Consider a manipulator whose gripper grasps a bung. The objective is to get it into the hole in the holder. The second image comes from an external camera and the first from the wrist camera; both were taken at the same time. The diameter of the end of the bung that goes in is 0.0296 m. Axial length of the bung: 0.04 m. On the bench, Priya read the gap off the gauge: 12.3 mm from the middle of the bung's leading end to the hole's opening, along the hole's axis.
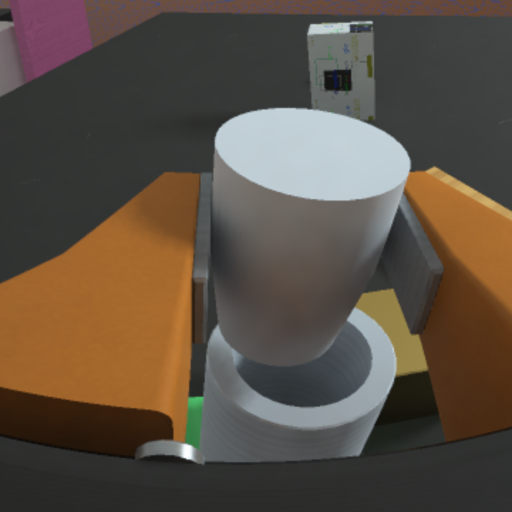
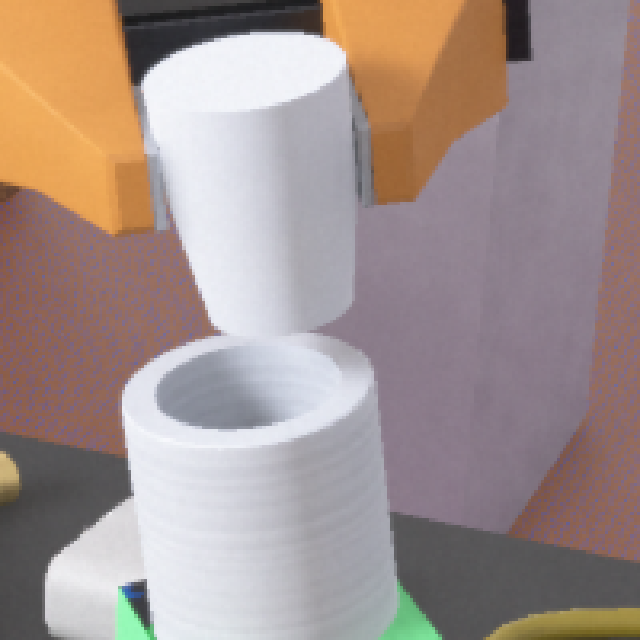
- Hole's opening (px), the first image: [303, 353]
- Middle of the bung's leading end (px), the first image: [277, 322]
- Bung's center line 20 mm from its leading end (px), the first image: [294, 245]
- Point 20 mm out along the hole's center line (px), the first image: [318, 287]
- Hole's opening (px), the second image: [247, 385]
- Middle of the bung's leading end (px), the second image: [281, 304]
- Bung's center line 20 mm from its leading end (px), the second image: [263, 190]
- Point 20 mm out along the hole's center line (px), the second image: [233, 272]
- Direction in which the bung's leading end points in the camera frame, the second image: [0.11, 0.89, 0.45]
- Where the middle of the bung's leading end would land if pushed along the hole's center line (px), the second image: [289, 373]
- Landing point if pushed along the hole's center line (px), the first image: [270, 360]

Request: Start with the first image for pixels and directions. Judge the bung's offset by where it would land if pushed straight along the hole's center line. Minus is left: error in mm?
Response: -6.4 mm

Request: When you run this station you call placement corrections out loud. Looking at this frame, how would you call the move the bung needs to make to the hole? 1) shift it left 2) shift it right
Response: 2

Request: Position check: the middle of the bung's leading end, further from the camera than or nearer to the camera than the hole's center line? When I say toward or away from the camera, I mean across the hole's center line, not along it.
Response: Nearer

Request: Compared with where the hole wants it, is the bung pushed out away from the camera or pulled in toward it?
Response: Pulled in

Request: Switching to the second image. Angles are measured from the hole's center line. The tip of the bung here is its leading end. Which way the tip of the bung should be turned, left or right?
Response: It should be turned to the left.

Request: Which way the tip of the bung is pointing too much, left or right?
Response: It points too much to the right.

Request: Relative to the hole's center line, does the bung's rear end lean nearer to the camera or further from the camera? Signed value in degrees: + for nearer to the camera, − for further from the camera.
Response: 0

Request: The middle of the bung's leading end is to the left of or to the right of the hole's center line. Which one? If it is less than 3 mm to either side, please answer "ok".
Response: Right

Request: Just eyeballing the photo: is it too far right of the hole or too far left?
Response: It's too far right.
